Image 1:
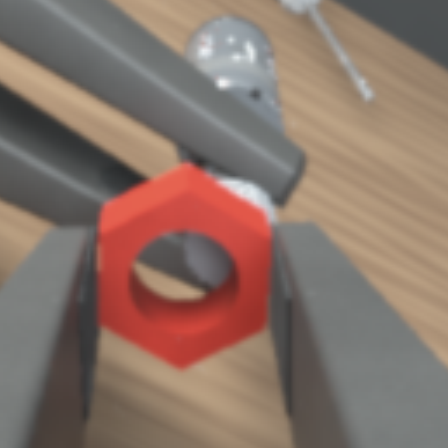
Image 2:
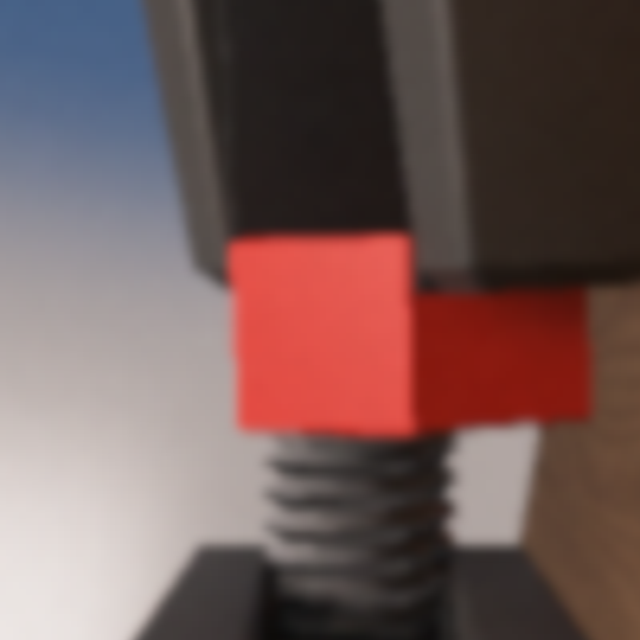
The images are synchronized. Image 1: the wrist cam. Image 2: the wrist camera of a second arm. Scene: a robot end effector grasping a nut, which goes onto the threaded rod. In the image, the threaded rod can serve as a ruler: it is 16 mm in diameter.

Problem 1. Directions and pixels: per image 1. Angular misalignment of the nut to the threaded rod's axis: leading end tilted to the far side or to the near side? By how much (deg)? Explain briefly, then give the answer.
If it were straight, the nut would be seen about 22° from end-on
It's seen about 21° from end-on
Its rear end leans 22 - 21 = 1° to the near side, so its leading end points to the far side
Answer: 1° to the far side
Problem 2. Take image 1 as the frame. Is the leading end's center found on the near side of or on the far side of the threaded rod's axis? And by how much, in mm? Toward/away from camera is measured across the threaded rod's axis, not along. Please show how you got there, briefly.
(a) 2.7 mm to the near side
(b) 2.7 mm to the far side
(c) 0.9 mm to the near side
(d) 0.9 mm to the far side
Image 1: leading end at (183, 250), threaded rod at (229, 246)
Image 2: leading end at (416, 417), threaded rod at (361, 419)
Let g be the gap along the axis, d the offset away from image 1's camera, and s the offset to the right in image 1
s ≈ -7.4 mm
In image 1 it looks 0.8 mm out along the axis: 0.37 g + 0.93 d + 0.05 s = 0.8
In image 2 it looks 0.2 mm out along the axis: 0.99 g + 0.05 d + 0.1 s = 0.2
Solving: g = 0.9 mm, d = 0.9 mm
Answer: d
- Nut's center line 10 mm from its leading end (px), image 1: (183, 273)
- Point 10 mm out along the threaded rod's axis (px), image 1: (229, 269)
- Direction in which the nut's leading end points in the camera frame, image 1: [-0.02, -0.32, 0.95]
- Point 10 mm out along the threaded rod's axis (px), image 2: (362, 291)
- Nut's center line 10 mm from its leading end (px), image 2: (412, 284)
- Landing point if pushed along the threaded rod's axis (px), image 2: (416, 429)
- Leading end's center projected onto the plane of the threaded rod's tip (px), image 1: (183, 248)
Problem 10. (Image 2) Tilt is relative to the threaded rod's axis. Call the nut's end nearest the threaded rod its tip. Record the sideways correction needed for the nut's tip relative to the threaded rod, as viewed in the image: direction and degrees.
Left, 2°
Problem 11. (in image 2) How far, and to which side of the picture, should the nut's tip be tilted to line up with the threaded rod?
2° to the left
